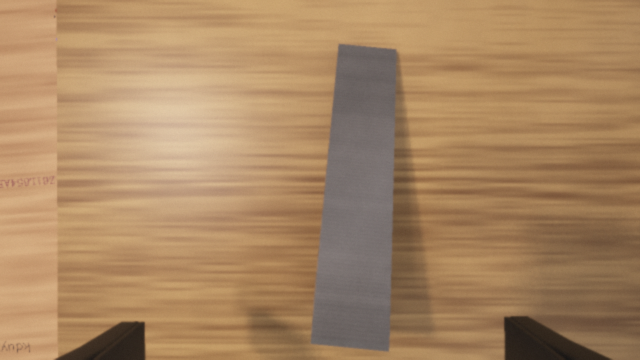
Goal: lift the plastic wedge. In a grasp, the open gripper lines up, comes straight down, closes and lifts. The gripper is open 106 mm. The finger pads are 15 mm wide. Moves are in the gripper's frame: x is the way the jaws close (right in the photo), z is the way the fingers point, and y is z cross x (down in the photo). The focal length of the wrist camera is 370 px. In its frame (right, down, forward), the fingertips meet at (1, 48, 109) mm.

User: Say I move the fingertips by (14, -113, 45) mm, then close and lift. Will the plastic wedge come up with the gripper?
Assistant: No.
